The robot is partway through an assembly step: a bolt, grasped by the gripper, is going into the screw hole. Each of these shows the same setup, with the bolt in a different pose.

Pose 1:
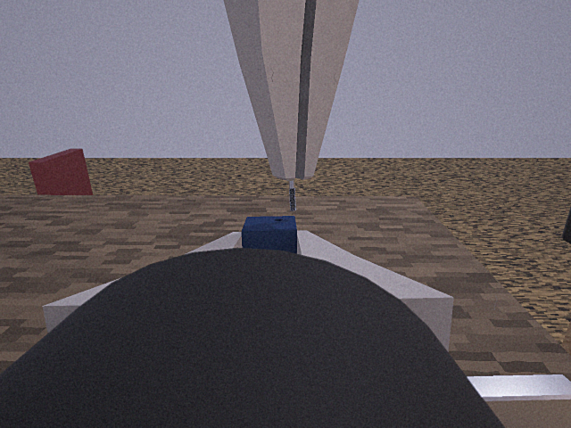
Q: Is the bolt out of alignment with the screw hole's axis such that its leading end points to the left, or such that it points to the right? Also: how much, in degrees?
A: 2 degrees right
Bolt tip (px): (293, 210)
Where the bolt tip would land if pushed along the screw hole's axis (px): (293, 218)
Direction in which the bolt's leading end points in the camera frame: [0.05, 0.96, 0.27]

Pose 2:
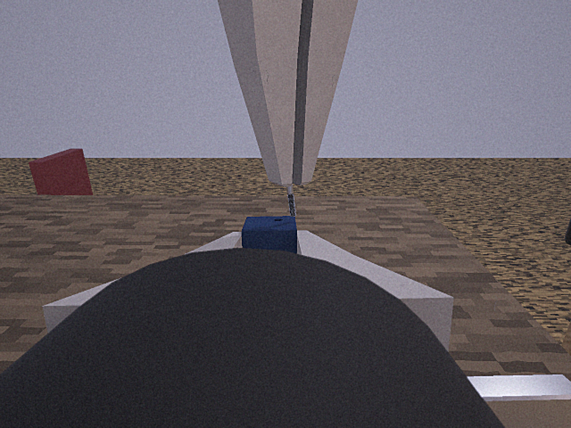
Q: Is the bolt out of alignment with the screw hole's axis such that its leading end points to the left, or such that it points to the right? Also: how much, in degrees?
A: 6 degrees right
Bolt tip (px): (293, 215)
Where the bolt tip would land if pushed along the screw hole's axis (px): (293, 221)
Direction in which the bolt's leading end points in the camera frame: [0.13, 0.94, 0.31]

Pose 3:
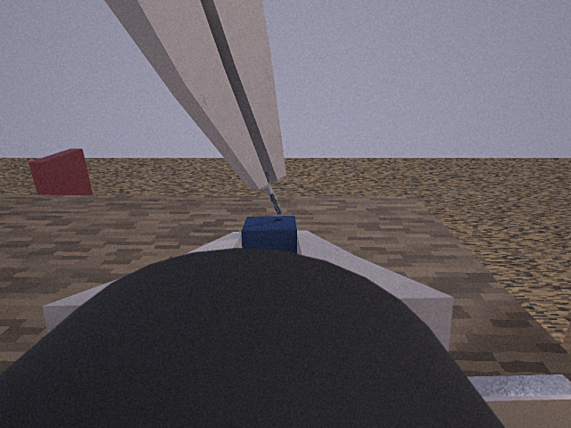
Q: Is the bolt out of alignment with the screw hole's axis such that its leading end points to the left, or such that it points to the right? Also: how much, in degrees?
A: 21 degrees right
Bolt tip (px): (279, 214)
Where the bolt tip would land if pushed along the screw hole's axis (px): (280, 220)
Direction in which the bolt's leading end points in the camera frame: [0.38, 0.88, 0.28]

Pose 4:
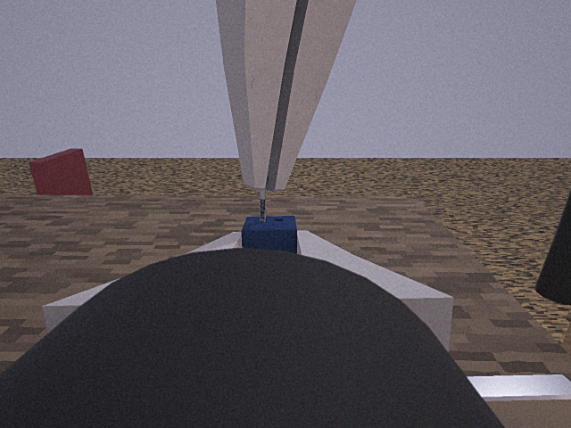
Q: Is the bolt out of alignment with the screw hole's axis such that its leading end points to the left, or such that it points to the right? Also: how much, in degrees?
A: 3 degrees left
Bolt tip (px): (262, 221)
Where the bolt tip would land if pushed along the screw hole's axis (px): (262, 221)
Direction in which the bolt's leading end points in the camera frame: [-0.03, 0.96, 0.28]

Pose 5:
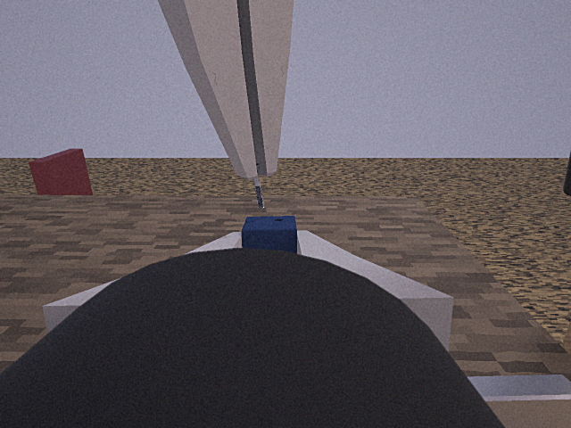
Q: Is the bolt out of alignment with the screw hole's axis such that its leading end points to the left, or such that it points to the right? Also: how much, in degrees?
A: 7 degrees right
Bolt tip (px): (261, 207)
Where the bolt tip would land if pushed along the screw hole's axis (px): (261, 219)
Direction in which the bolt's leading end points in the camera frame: [0.14, 0.94, 0.30]

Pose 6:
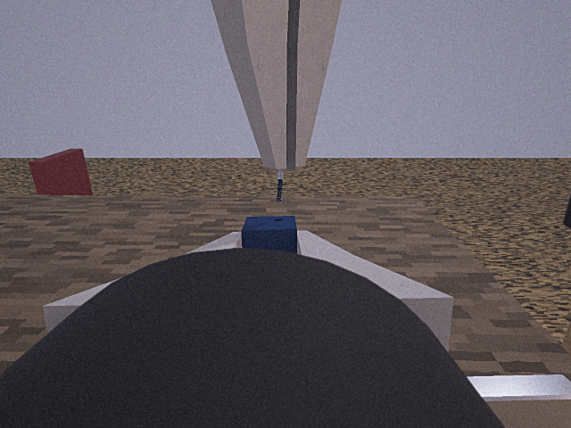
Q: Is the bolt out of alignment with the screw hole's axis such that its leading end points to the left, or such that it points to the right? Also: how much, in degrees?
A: 6 degrees left
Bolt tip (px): (278, 202)
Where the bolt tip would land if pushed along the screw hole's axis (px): (279, 219)
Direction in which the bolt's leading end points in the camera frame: [-0.09, 0.98, 0.19]

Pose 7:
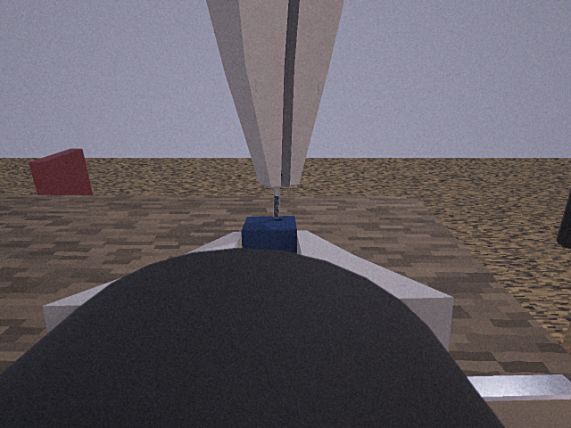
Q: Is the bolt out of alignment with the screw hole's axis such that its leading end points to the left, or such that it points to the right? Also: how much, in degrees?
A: 3 degrees left
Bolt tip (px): (276, 217)
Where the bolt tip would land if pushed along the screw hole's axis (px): (276, 218)
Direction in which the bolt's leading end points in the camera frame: [-0.04, 0.95, 0.30]

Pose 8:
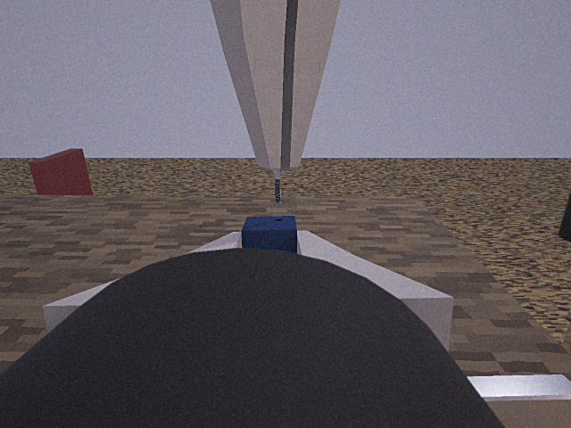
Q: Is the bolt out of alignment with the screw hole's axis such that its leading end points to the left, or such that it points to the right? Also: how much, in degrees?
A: 0 degrees
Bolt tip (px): (277, 202)
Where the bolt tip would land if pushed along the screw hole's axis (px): (278, 219)
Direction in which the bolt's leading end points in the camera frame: [0.02, 0.97, 0.25]
